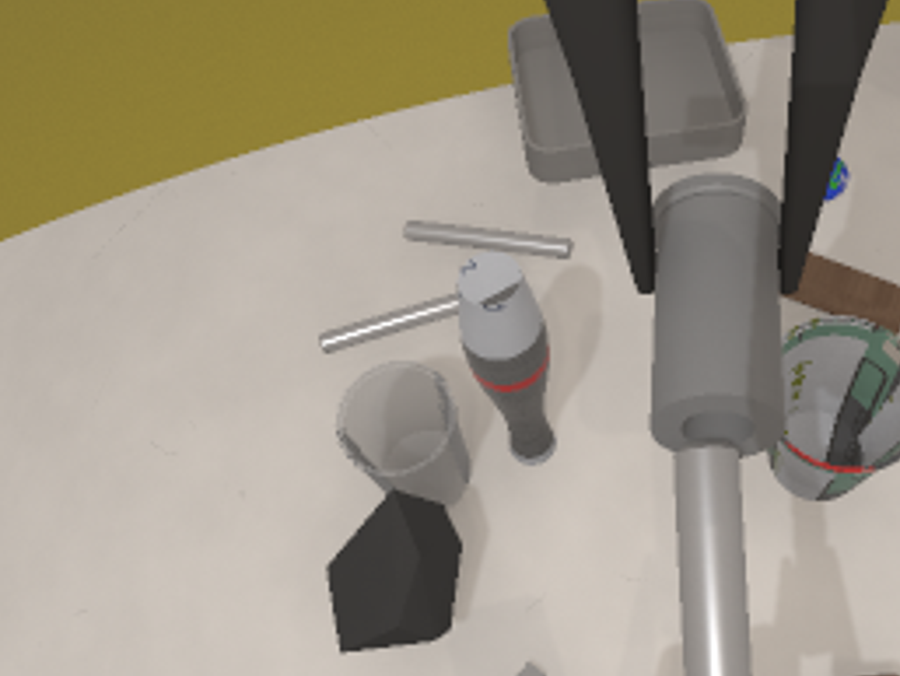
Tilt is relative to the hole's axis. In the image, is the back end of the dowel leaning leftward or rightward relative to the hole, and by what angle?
Rightward, 3°

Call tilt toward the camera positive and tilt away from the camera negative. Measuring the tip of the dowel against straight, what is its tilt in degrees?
+16°

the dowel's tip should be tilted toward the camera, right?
no

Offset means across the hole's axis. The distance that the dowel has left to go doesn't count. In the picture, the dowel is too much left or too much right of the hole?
Too much left

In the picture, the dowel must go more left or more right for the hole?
More right

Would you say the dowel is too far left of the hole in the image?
Yes

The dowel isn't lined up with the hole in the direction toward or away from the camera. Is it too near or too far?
Too far

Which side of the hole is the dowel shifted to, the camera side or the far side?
The far side, 3.4 mm.
